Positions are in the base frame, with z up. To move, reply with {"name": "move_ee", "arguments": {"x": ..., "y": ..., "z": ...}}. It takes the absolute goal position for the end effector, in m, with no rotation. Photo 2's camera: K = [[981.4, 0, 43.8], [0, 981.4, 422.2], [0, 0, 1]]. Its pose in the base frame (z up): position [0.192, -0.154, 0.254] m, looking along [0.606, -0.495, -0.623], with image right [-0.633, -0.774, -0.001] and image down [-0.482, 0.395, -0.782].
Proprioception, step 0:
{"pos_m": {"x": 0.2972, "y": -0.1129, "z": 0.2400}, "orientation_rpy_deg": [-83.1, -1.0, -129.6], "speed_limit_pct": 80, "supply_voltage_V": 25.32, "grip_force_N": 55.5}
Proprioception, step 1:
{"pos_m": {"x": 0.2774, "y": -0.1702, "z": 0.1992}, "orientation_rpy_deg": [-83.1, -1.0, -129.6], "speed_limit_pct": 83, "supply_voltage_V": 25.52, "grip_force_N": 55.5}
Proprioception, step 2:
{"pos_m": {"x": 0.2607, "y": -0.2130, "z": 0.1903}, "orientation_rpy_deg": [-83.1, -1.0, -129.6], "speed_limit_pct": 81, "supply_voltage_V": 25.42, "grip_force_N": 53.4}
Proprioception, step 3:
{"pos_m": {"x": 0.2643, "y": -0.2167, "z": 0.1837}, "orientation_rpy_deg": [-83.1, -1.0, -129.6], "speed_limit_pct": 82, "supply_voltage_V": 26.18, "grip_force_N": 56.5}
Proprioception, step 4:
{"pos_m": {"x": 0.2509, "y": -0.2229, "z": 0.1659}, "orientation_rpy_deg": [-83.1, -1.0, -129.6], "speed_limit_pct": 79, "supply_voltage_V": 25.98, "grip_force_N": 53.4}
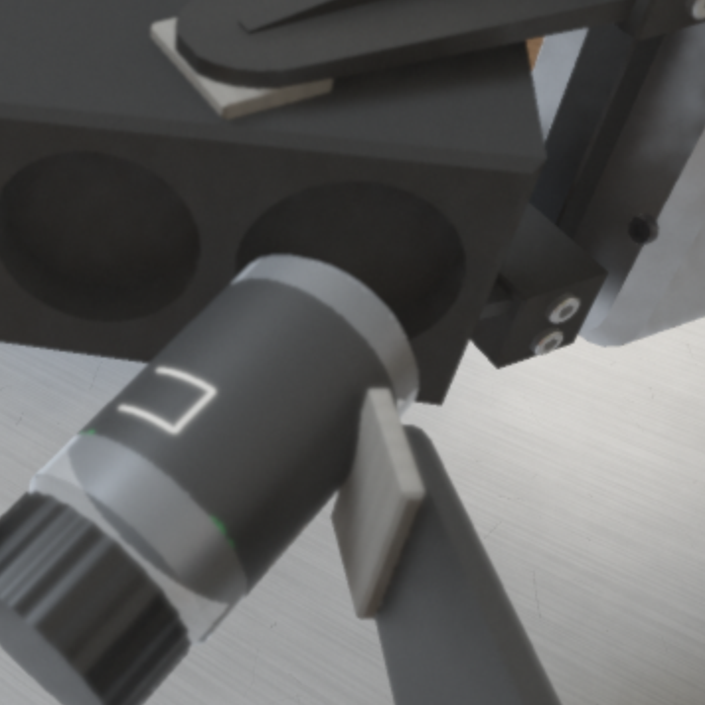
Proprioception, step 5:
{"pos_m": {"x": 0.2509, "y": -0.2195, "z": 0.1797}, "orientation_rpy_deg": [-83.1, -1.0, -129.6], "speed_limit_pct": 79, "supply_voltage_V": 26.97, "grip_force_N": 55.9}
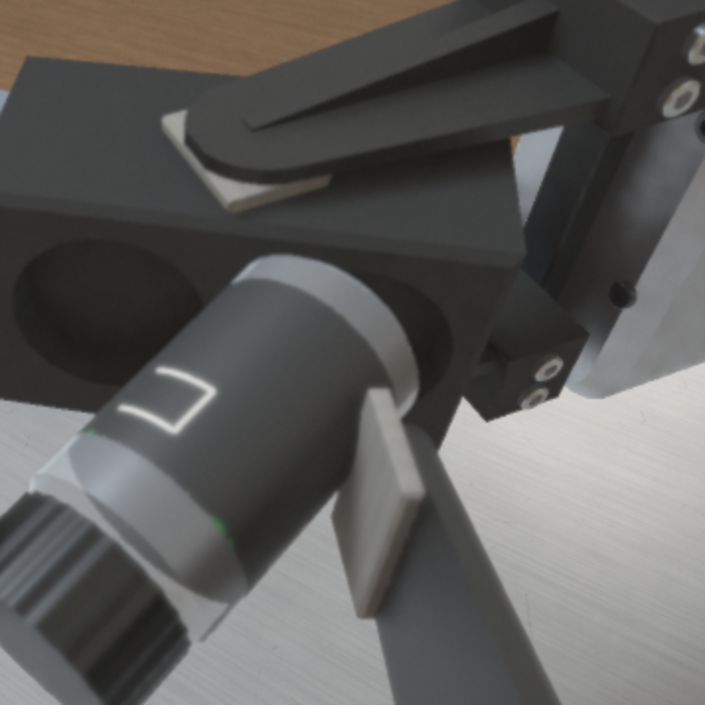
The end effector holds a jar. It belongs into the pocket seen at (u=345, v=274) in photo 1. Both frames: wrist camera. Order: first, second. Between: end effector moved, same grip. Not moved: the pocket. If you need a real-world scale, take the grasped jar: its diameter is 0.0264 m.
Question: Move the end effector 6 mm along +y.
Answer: {"name": "move_ee", "arguments": {"x": 0.2509, "y": -0.2135, "z": 0.1797}}
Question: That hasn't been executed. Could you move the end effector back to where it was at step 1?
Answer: {"name": "move_ee", "arguments": {"x": 0.2774, "y": -0.1702, "z": 0.1992}}
